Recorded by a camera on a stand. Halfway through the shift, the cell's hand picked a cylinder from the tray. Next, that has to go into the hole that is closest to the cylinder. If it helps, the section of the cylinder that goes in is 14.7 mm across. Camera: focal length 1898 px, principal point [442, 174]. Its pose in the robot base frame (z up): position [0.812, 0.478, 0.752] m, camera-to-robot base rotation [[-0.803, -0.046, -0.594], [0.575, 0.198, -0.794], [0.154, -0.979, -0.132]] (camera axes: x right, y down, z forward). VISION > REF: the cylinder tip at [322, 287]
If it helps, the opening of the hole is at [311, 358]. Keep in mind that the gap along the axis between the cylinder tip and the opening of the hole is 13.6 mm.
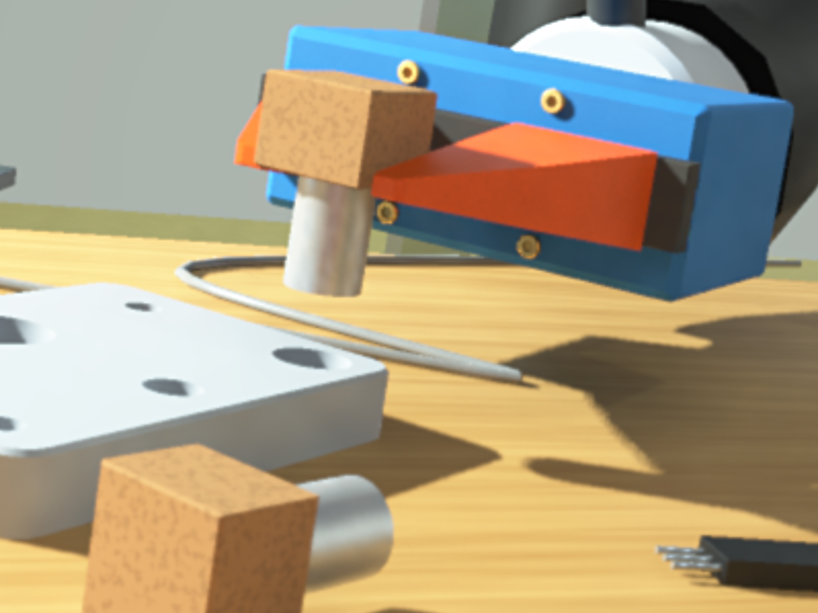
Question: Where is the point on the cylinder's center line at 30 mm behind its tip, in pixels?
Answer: [346, 129]
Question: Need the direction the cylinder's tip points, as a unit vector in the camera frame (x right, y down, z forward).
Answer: [-0.16, 0.98, 0.13]
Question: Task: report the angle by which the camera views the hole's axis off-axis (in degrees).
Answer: 76.3 degrees
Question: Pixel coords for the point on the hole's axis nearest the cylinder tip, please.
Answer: [322, 287]
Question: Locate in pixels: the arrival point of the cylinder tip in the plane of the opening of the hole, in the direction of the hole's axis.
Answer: [311, 358]
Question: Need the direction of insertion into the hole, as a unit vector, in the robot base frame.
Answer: [0.00, 0.00, -1.00]
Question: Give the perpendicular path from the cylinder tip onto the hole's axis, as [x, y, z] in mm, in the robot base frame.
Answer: [0.0, -0.1, 0.0]
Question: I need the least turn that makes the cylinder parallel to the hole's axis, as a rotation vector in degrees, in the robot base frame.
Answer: [0, 0, 0]
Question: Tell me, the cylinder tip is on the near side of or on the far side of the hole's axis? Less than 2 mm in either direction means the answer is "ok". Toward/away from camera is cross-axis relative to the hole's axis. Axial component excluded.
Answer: ok
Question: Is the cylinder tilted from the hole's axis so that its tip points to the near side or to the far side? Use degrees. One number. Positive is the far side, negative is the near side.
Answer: -0.3
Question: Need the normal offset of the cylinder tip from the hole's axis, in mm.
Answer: 0.1 mm
